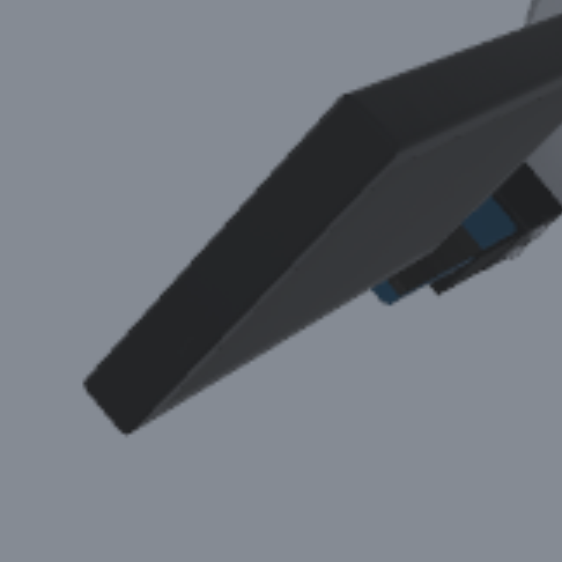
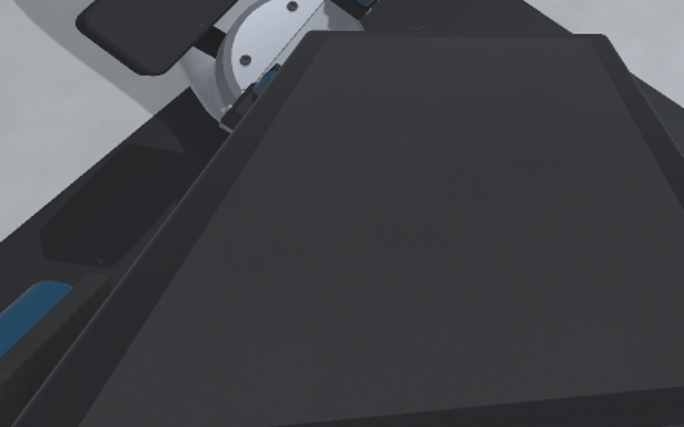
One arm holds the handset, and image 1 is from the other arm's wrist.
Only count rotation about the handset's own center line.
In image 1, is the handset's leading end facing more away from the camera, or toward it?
Toward
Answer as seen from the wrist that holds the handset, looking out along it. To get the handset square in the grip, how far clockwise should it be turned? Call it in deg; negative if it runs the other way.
-2
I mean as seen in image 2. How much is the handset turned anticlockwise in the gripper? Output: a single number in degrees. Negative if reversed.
-2
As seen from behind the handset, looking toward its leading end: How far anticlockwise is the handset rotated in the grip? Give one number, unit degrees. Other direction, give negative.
-2
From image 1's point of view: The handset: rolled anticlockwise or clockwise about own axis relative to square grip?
Anticlockwise
